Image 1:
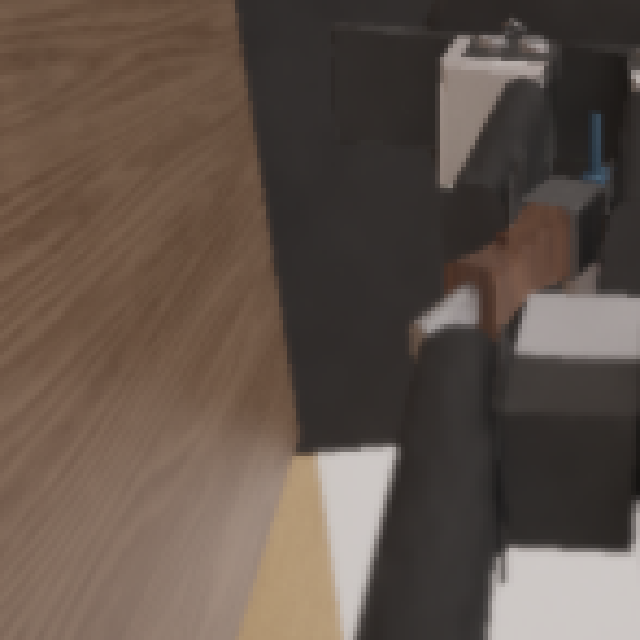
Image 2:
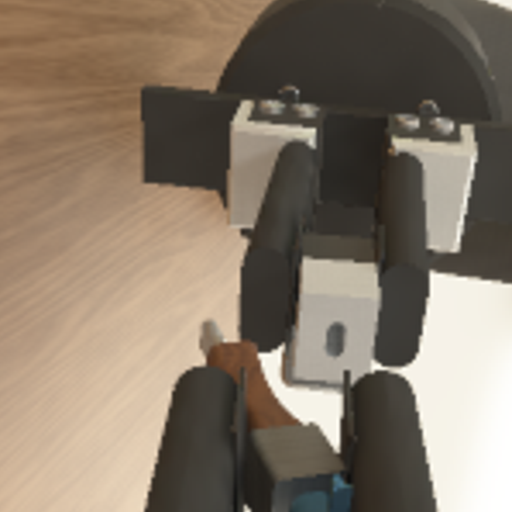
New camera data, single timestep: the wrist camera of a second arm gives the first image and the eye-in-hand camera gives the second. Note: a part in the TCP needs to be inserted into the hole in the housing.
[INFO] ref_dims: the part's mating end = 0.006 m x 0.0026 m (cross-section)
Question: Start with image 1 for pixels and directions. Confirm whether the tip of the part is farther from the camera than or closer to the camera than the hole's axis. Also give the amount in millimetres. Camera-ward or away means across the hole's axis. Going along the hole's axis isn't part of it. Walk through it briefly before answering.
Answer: Leading end at [419, 345], hole at [586, 359]
Gap along the axis ≈ 7.4 mm
Pushed straight in, it lands at [407, 375]
Its miss has a component of 61.8 px farther from the camera
Scale that way ≈ 7.44 px/mm
Offset = 61.8 / 7.44 = 8.3 mm
Answer: farther, 8.3 mm
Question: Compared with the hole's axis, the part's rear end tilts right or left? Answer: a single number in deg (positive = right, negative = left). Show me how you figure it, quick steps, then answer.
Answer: Leading end at [419, 345]
50 mm back along its center line: [589, 205]
If it were straight, that would be at [479, 192]
The difference has a component of 110.8 px right
At about 6.39 px/mm, that's 110.8 / 6.39 = 17.3 mm
Its rear end leans asin(17.3 / 50) = 20° that way, so its leading end points left
Answer: 20
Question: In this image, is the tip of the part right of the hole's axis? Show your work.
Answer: Leading end at [419, 345], hole at [586, 359]
Gap along the axis ≈ 7.4 mm
Pushed straight in, it lands at [407, 375]
Its miss has a component of 168.7 px left
Scale that way ≈ 8.65 px/mm
Offset = 168.7 / 8.65 = 19.5 mm
Answer: no
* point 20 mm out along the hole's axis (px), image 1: [597, 282]
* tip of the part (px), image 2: [207, 335]
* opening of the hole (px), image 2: [335, 340]
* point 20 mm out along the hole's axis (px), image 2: [338, 405]
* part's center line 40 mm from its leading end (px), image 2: [293, 484]
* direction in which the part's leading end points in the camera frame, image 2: [-0.34, -0.56, 0.76]
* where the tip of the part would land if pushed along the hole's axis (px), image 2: [211, 313]
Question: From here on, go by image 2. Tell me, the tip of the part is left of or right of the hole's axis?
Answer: left
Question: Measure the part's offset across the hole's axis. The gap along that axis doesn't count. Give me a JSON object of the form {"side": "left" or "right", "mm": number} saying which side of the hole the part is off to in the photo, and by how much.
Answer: {"side": "left", "mm": 20.9}
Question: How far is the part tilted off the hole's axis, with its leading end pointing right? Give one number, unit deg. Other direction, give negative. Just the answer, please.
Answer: -21
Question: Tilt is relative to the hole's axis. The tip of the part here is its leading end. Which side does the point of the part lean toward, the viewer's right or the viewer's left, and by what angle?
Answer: The viewer's left, 21°
